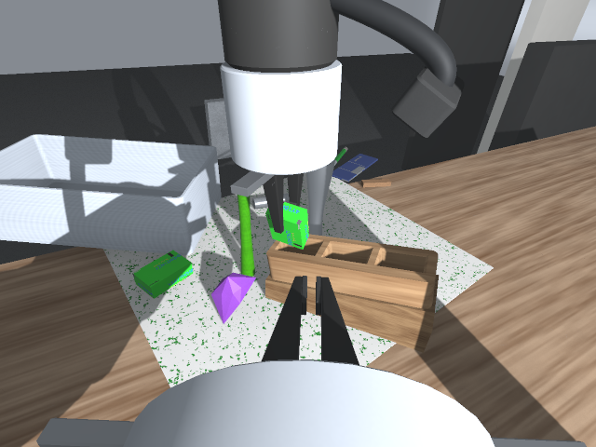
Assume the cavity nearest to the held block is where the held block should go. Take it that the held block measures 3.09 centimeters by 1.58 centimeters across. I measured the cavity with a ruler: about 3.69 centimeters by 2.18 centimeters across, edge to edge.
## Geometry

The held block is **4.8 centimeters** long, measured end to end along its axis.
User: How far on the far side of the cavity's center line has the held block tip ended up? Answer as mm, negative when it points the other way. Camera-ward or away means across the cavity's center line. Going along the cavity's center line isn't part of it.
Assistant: 3.9
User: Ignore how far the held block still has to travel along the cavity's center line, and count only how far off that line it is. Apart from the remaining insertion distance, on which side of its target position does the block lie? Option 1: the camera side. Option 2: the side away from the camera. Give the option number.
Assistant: 2
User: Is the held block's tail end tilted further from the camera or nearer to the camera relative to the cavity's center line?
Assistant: nearer
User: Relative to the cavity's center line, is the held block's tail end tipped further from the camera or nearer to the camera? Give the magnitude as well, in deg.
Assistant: 30 deg nearer
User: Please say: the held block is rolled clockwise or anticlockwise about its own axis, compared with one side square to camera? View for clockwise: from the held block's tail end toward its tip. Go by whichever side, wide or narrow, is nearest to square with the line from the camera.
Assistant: clockwise
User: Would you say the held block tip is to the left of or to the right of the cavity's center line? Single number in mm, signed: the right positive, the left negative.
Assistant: -7.0
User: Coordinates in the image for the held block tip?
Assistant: (290, 237)
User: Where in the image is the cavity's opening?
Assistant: (299, 244)
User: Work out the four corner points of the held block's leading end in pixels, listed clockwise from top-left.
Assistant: (279, 225), (309, 235), (302, 249), (272, 238)
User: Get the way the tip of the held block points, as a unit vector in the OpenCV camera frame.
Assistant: [0.06, 0.47, 0.88]
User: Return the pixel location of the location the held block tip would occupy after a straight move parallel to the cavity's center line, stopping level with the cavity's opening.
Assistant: (291, 243)
